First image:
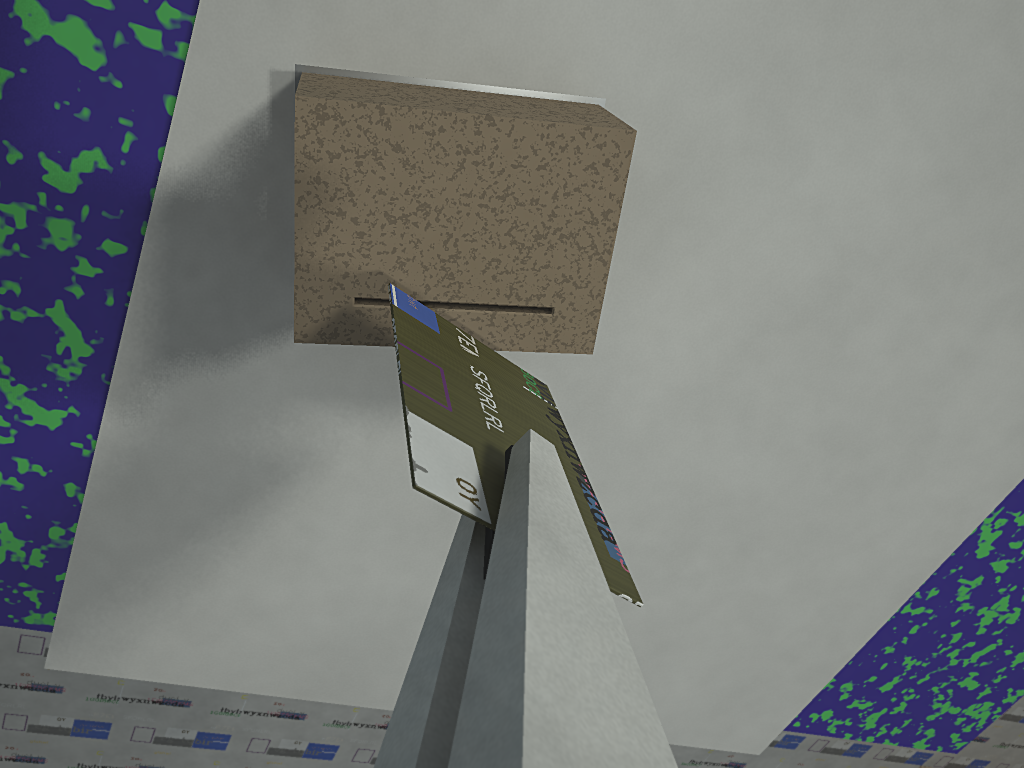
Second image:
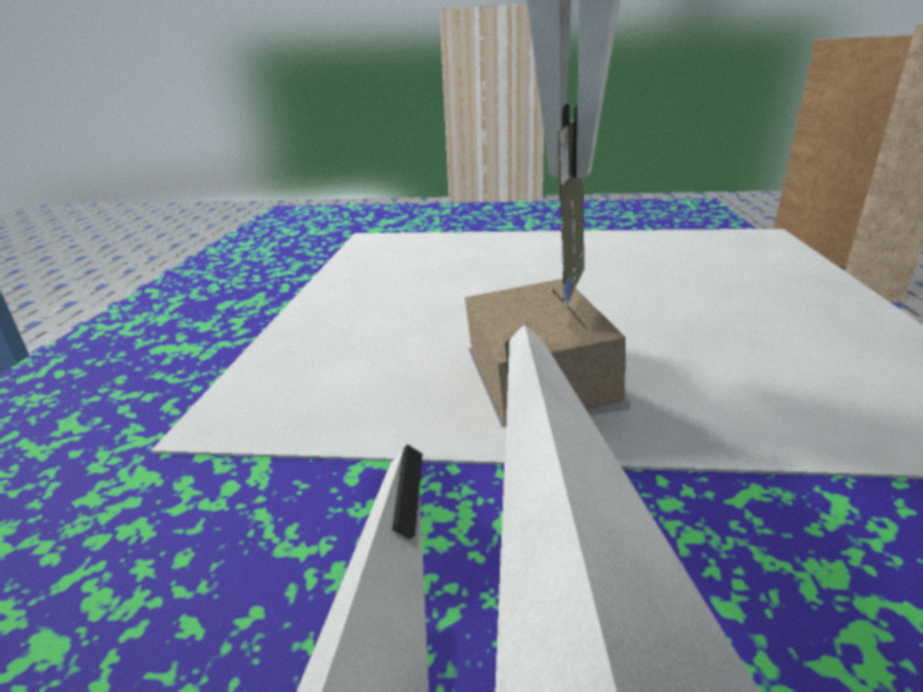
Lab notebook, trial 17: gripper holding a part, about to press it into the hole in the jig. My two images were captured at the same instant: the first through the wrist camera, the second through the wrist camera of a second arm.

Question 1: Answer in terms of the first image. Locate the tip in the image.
(471, 337)

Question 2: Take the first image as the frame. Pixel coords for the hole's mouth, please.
(456, 306)

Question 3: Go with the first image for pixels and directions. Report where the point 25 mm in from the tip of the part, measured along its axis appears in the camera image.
(485, 383)

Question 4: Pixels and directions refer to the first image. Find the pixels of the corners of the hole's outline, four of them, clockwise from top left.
(356, 298), (551, 308), (550, 314), (356, 305)

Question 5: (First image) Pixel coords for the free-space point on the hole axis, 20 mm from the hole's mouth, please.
(465, 338)

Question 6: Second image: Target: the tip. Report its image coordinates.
(574, 288)

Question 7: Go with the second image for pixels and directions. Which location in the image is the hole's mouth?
(569, 307)

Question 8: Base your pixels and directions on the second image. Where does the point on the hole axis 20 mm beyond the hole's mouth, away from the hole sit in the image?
(568, 273)

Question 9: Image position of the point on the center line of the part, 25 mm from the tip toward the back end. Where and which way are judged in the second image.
(573, 244)

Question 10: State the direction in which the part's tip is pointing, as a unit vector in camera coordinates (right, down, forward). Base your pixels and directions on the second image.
[0.12, 0.88, 0.47]

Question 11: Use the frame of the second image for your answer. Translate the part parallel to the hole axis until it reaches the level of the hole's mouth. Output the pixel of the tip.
(575, 303)

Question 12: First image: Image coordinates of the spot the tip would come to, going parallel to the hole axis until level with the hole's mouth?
(467, 323)

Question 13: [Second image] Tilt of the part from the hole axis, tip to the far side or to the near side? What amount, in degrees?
0 deg

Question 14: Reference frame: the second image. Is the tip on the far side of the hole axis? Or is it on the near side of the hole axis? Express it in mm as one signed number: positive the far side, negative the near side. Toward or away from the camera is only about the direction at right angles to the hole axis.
+5.0

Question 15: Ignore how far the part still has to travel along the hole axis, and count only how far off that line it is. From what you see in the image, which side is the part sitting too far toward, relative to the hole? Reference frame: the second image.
The right

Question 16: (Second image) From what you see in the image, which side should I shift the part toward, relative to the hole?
The left

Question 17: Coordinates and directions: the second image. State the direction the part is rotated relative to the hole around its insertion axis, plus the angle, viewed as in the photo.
clockwise, 32°

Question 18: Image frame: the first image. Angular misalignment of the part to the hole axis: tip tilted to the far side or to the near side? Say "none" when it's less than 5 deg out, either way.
none
